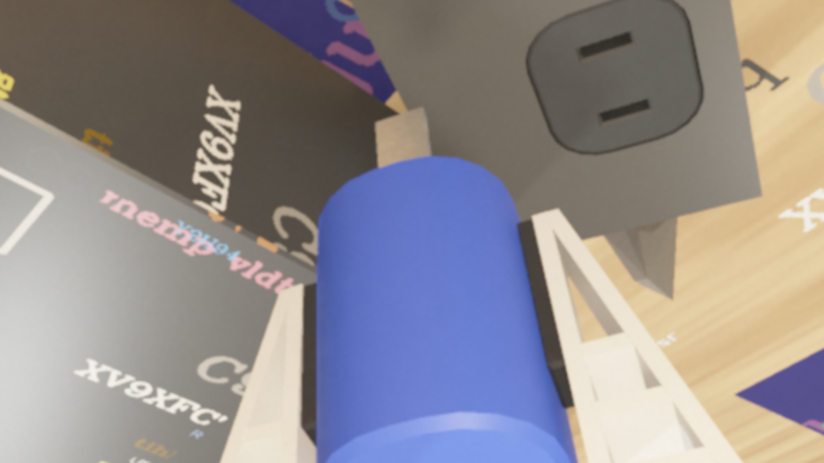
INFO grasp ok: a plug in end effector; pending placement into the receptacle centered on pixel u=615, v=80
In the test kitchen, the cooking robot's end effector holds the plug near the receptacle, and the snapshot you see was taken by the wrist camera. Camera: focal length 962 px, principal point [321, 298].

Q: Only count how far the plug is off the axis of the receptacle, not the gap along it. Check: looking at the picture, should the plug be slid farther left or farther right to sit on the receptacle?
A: Farther right

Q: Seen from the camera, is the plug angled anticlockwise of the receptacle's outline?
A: No

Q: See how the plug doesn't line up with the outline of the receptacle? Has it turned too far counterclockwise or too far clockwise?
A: clockwise

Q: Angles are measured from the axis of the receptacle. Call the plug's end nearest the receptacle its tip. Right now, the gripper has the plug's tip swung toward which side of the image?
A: Left

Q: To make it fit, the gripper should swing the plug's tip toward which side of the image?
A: Right

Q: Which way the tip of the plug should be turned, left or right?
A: It should be turned to the right.

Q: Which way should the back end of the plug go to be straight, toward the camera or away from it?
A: Away from the camera, by 6°.

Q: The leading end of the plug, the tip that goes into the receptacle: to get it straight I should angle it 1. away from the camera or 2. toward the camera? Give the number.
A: 2

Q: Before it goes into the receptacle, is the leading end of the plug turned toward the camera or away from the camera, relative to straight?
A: away
